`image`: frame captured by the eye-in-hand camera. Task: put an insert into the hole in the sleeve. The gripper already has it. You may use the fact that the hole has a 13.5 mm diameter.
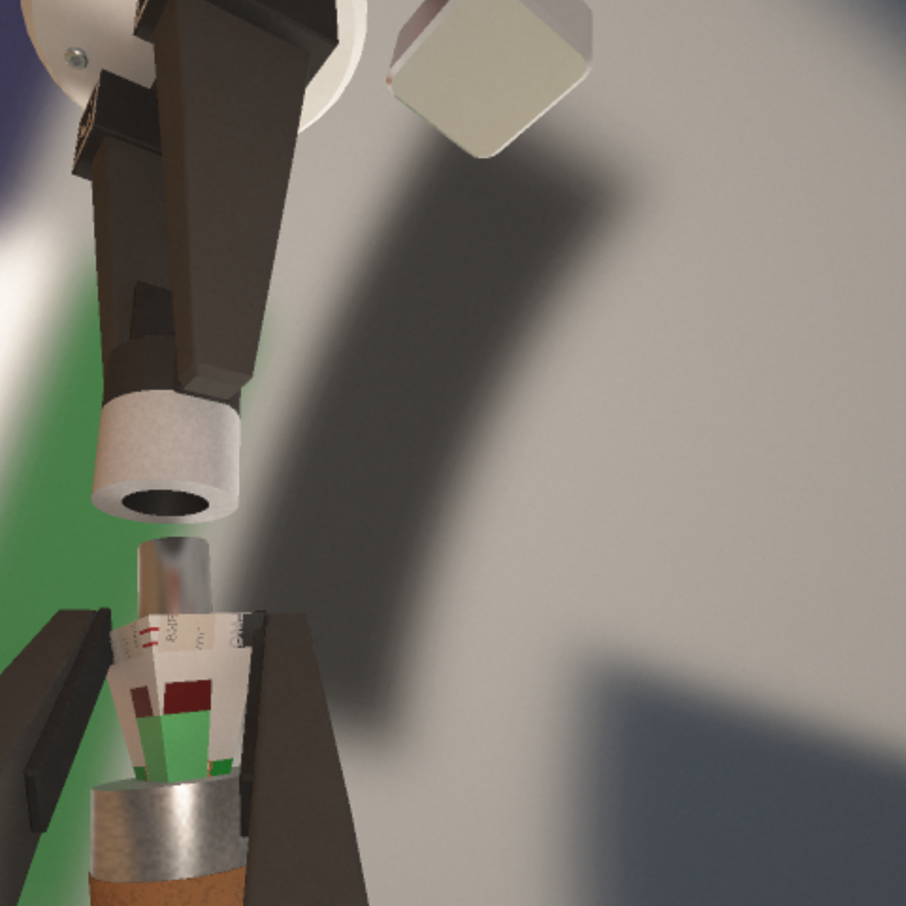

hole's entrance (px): (165, 503)
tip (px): (173, 544)
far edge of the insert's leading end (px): (172, 551)
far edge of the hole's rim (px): (165, 516)
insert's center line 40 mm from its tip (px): (184, 817)
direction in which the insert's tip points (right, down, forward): [-0.10, -0.92, 0.39]
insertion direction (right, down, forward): [-0.01, -0.90, 0.44]
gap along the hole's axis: 3.3 mm
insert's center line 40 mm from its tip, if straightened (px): (156, 820)
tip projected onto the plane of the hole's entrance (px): (174, 524)

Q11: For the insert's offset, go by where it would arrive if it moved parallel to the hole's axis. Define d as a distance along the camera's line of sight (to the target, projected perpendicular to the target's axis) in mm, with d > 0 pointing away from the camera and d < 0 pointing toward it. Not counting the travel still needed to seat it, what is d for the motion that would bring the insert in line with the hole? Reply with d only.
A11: -11.6

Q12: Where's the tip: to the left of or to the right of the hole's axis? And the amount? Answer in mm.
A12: right, 1.6 mm

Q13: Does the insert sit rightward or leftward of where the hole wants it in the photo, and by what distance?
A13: Rightward, 1.6 mm

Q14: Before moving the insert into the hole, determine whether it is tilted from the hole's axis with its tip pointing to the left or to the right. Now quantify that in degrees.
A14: left, 5.6°

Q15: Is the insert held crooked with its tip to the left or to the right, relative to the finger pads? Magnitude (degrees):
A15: left, 6.5°
